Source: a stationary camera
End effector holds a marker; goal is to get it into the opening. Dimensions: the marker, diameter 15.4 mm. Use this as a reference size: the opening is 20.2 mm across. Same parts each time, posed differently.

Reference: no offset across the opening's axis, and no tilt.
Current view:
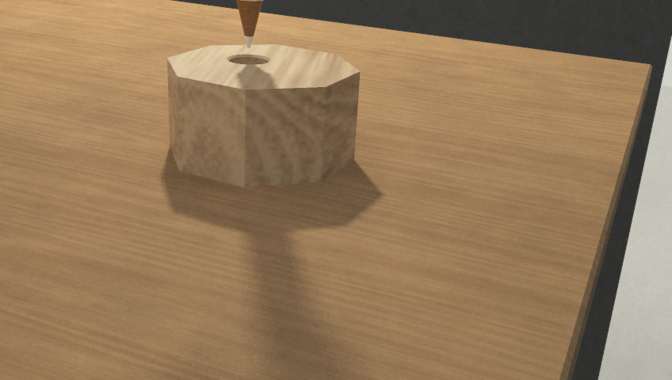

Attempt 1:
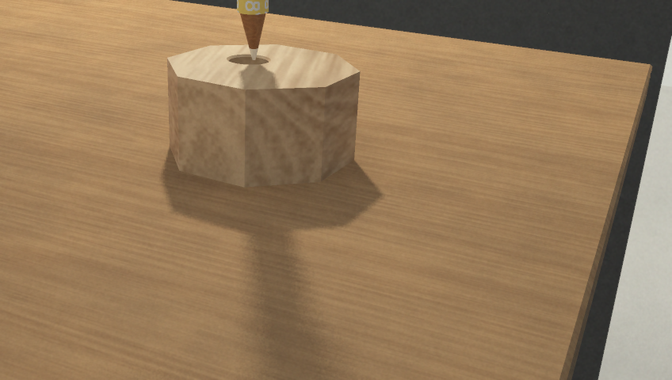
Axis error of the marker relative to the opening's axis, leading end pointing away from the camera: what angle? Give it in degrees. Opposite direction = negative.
2
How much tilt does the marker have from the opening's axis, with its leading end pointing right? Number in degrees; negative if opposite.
2

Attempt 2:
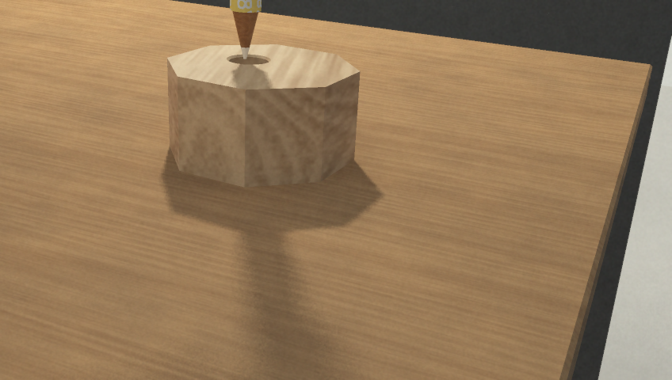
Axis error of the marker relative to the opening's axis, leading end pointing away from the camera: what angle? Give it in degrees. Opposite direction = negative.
0
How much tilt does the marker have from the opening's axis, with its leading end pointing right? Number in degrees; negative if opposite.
0

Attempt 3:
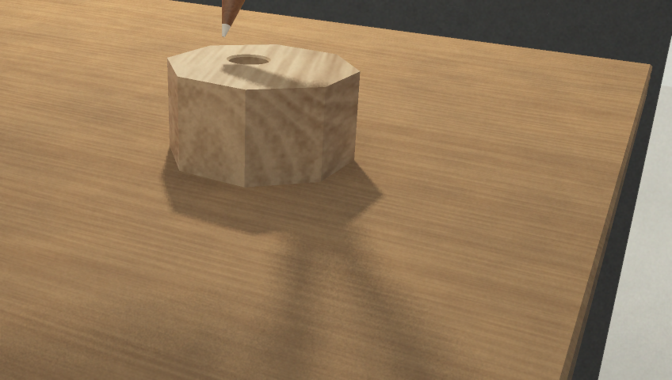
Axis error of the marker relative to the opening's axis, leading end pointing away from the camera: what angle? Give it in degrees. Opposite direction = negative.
-31
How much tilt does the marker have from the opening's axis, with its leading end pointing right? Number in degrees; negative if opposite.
-13

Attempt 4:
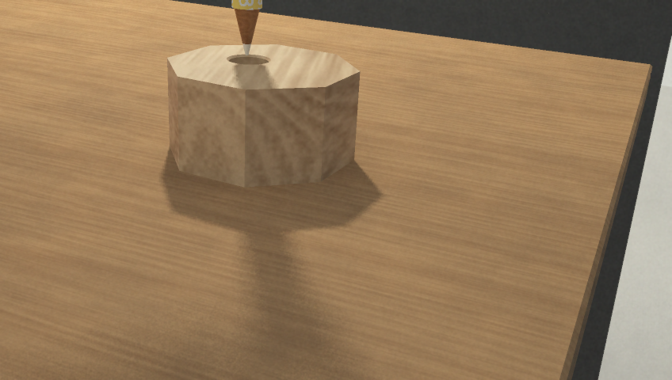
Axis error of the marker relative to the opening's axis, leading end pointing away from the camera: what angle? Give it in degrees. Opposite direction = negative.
0
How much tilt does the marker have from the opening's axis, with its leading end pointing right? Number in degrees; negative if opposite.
0

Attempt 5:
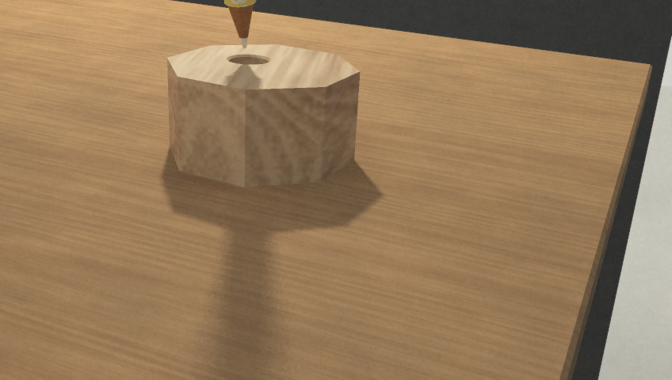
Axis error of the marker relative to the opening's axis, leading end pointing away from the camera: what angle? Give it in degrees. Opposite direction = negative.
12
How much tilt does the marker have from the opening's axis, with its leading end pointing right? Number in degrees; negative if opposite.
5

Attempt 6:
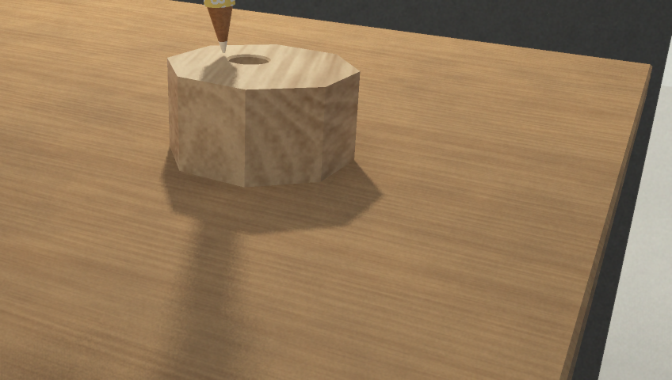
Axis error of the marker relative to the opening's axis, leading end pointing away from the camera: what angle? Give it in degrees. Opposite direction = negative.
2
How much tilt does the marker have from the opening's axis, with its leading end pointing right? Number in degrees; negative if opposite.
5

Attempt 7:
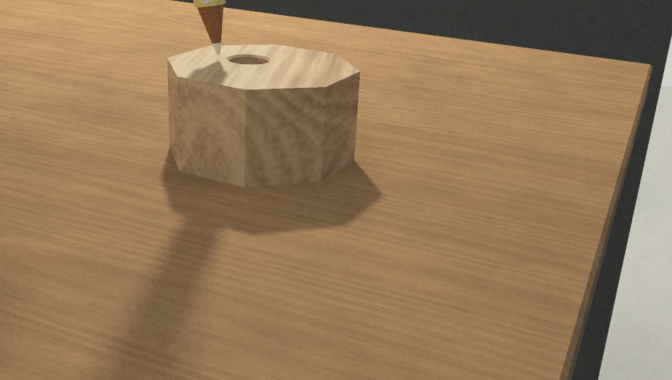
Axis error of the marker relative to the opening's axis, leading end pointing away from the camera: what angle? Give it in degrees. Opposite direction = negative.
-5
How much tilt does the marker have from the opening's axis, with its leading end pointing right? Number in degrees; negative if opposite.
9
